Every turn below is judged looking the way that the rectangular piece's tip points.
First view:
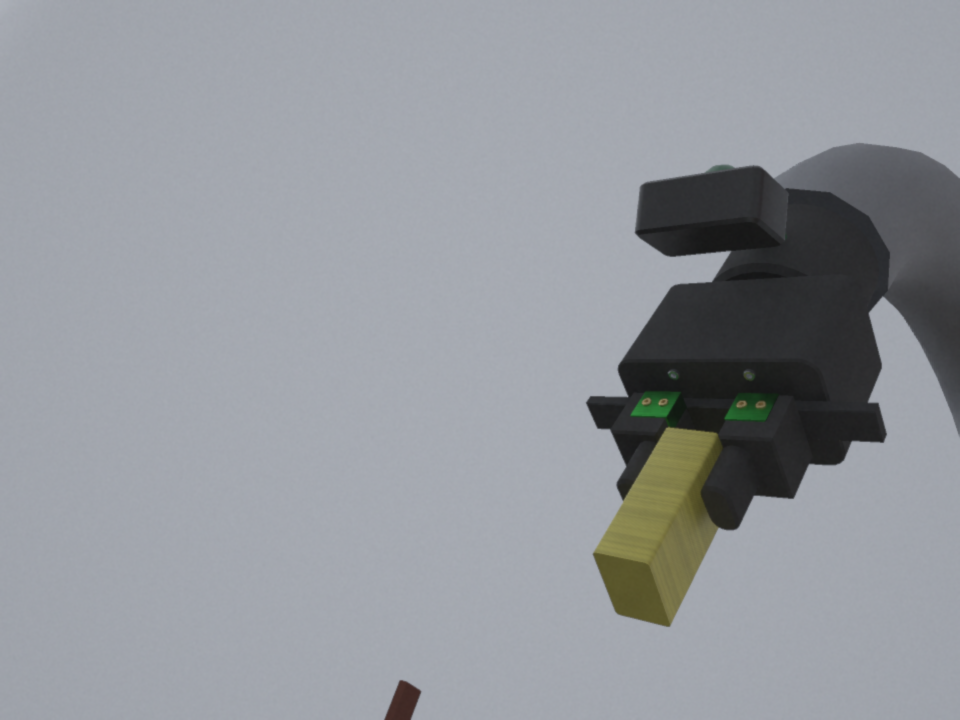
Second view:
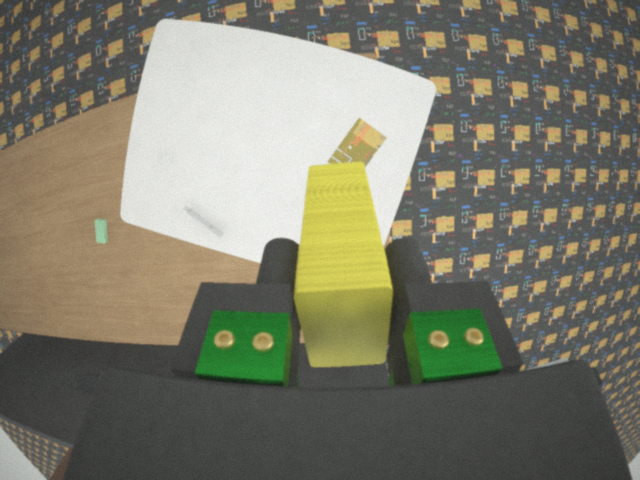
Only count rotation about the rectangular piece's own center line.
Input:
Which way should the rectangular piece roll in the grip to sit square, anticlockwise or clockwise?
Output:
clockwise
